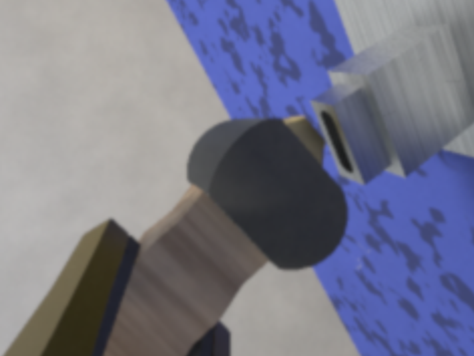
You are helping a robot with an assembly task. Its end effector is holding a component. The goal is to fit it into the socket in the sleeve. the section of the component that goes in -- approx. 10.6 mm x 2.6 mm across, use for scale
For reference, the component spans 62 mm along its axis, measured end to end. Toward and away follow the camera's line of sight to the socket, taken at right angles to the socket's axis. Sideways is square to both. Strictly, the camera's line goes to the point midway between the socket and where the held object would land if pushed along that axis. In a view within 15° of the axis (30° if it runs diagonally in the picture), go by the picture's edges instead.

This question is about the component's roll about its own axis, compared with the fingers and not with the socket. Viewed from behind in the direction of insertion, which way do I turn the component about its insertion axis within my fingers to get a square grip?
Clockwise
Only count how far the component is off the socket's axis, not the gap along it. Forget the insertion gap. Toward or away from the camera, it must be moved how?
Toward the camera
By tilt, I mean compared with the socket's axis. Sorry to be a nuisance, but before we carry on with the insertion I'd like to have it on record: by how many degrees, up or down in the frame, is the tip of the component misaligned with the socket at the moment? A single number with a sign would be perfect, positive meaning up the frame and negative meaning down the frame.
+13°
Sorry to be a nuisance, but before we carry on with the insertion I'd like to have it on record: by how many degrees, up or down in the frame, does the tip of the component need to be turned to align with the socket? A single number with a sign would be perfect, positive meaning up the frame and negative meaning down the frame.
-13°
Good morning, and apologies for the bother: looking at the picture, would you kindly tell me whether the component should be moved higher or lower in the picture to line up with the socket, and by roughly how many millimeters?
Lower, by 3.8 mm
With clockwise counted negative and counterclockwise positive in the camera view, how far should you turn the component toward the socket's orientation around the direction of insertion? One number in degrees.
-10°
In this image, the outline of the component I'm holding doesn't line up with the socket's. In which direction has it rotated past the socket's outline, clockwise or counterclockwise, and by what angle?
Counterclockwise, 10°.
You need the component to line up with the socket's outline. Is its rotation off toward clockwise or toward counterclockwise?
It's off toward counterclockwise.
